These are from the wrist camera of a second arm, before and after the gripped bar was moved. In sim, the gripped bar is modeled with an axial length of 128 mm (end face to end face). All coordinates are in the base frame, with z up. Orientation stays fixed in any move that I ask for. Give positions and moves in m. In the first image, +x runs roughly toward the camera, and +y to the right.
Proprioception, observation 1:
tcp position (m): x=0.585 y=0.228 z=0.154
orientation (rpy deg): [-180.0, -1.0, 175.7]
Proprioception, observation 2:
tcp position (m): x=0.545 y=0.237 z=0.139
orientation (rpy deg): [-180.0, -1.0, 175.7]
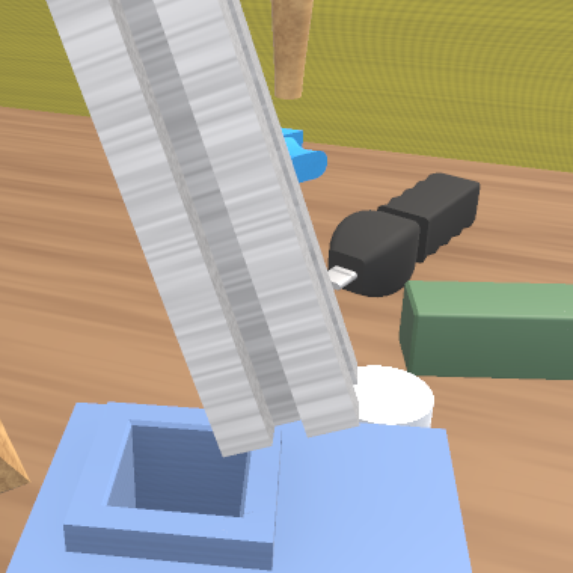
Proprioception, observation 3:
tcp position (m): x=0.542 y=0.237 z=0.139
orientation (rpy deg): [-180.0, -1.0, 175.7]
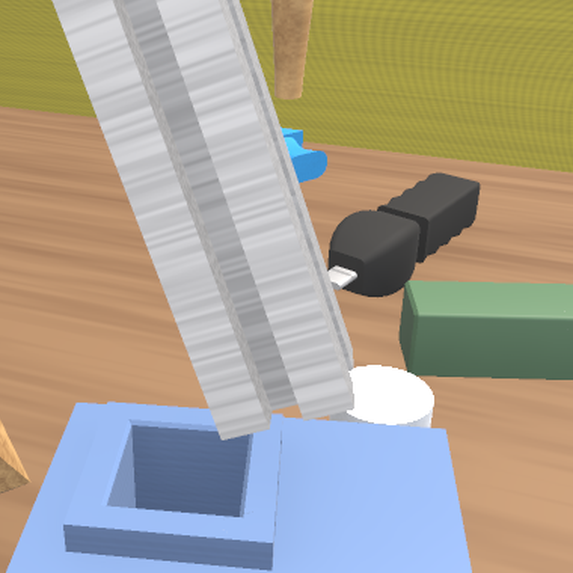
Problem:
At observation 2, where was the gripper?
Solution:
x=0.545 y=0.237 z=0.139
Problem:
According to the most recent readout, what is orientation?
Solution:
[-180.0, -1.0, 175.7]
